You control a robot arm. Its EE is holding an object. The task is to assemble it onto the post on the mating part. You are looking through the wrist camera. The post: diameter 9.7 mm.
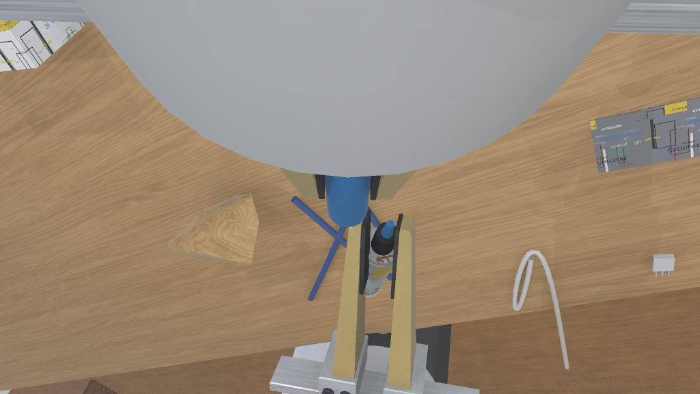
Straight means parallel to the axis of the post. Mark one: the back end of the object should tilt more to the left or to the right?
right

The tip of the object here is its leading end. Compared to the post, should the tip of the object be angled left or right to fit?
Left.

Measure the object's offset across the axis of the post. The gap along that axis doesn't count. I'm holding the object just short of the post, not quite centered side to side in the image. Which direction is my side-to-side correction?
Rightward.

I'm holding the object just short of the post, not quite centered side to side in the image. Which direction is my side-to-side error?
Leftward.

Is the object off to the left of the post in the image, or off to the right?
It's off to the left.
